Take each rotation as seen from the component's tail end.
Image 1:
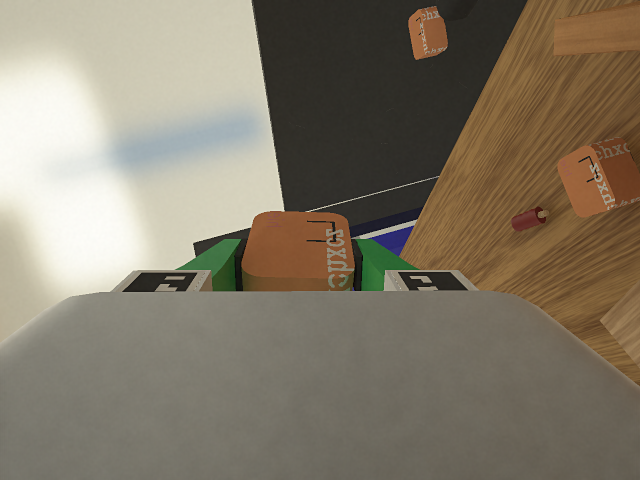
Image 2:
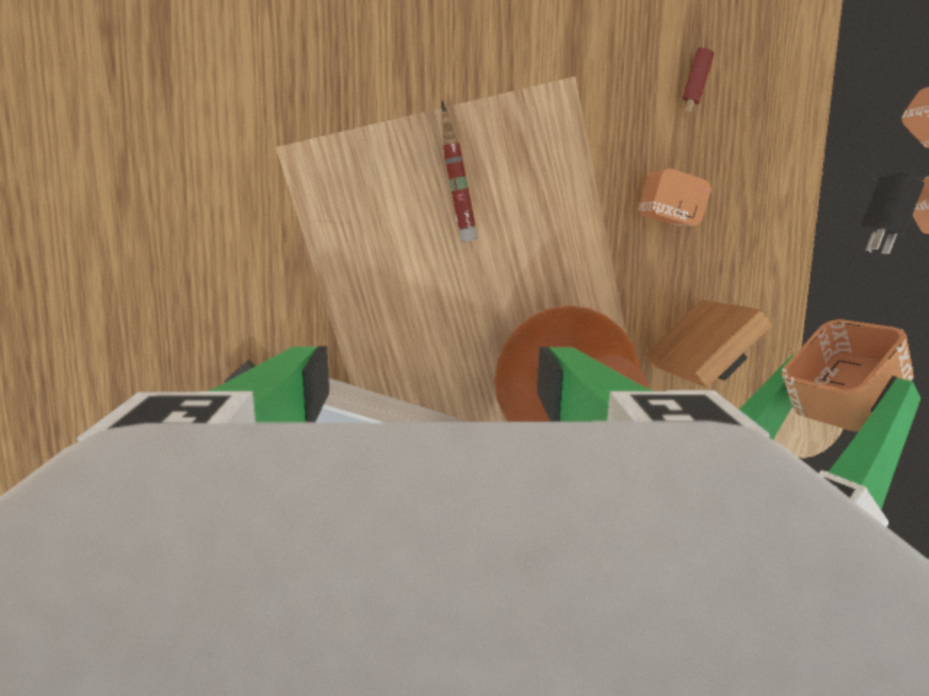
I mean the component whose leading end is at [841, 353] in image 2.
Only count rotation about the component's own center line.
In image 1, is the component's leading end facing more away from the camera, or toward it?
Away

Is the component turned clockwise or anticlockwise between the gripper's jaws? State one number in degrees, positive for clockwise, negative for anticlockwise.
2

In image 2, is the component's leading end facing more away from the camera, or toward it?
Toward
